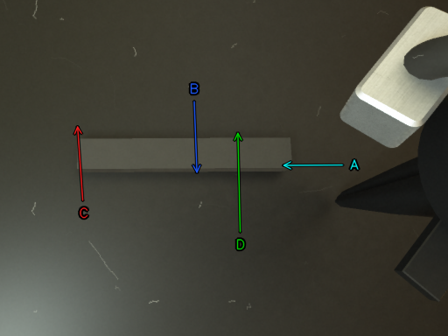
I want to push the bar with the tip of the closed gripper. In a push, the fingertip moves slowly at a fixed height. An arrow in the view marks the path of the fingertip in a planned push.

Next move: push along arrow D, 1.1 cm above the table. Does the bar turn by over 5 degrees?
Yes
